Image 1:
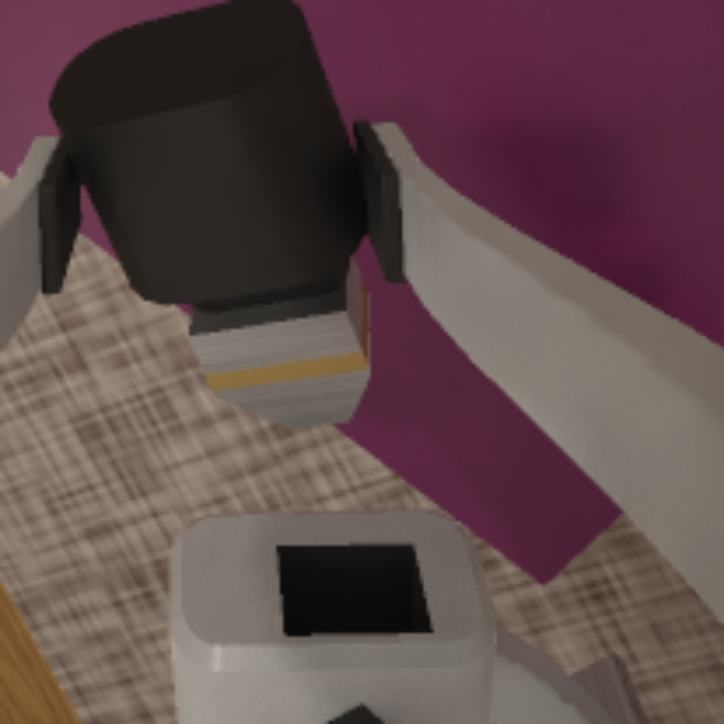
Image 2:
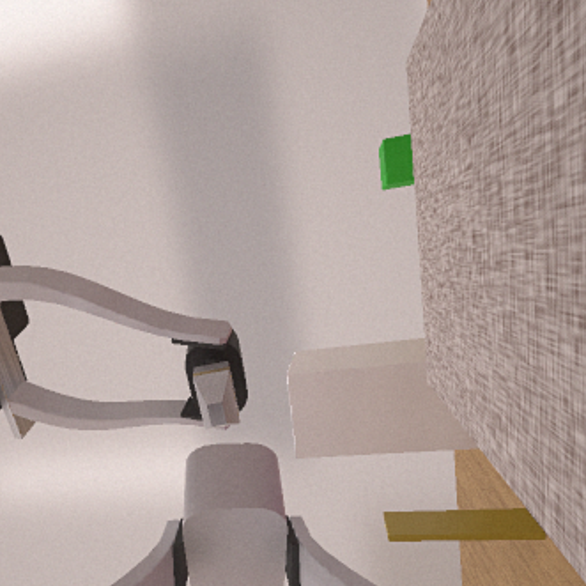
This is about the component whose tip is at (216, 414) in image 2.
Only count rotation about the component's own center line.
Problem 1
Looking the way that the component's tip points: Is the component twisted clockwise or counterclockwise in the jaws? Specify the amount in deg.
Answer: Clockwise, 9°
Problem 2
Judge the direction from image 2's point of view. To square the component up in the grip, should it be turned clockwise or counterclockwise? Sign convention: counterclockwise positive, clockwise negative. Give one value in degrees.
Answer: -9
